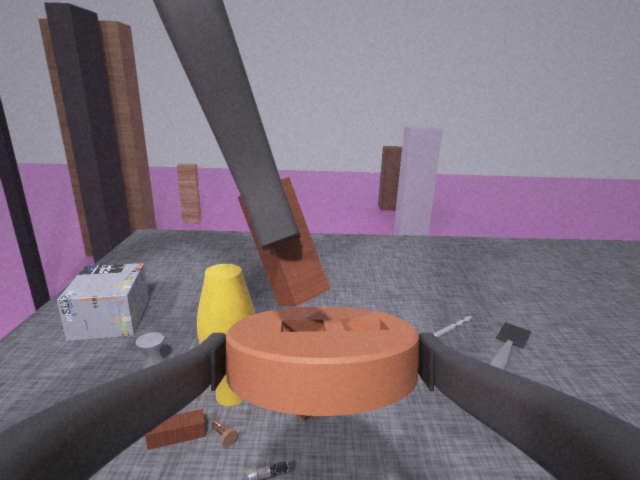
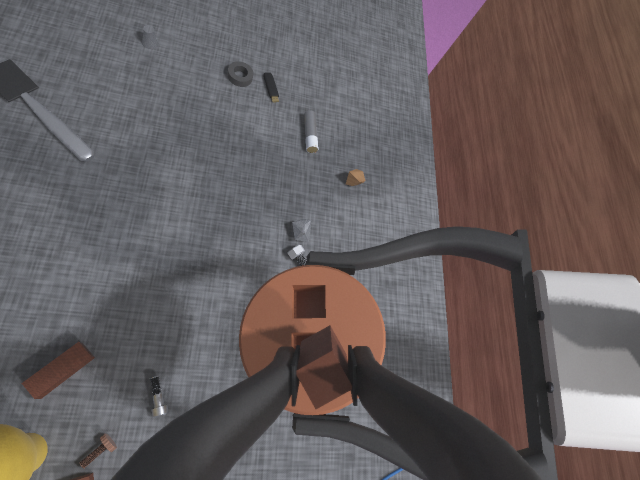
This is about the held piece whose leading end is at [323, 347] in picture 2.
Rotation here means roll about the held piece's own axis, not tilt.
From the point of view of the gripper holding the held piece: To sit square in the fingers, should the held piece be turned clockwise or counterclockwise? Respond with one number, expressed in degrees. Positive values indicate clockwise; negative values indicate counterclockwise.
28.7
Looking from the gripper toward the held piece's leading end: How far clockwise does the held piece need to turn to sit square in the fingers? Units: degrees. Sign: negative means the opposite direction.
28.7
